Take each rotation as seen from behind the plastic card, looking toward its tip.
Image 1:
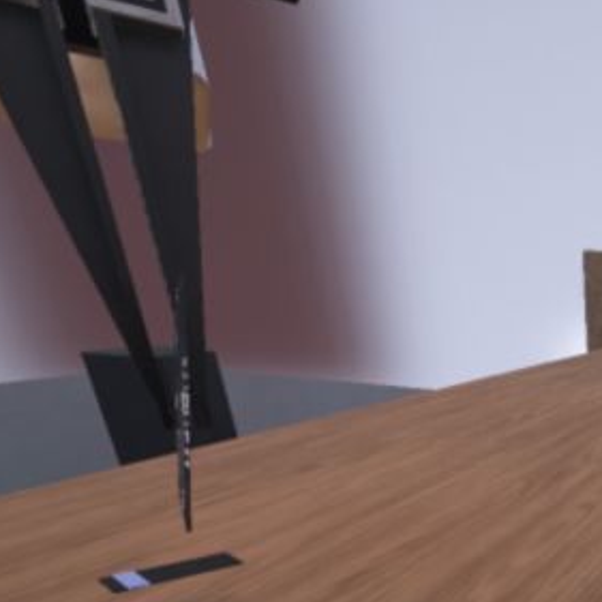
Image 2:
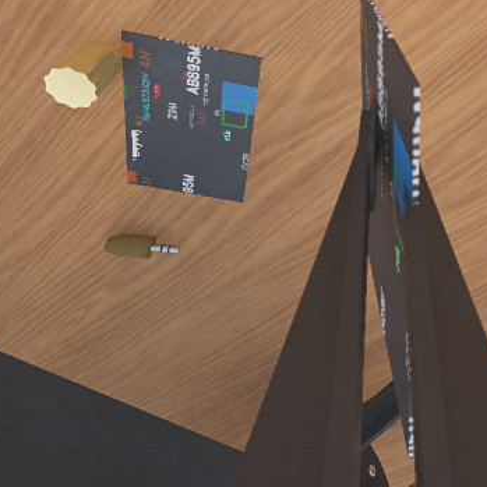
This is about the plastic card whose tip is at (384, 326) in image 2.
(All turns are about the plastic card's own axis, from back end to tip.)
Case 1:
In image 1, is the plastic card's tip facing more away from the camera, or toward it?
toward

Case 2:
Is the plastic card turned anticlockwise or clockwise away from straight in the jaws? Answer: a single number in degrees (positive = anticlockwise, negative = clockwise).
12
